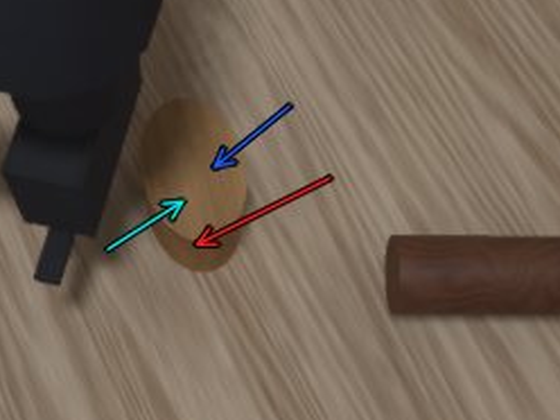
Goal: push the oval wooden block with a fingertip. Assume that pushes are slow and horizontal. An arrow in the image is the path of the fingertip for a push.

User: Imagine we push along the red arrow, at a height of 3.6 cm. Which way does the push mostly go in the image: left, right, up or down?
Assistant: left

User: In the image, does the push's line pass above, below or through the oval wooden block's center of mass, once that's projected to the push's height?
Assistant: Below it

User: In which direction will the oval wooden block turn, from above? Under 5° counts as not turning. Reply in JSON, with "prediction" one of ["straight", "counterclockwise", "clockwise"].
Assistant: {"prediction": "clockwise"}
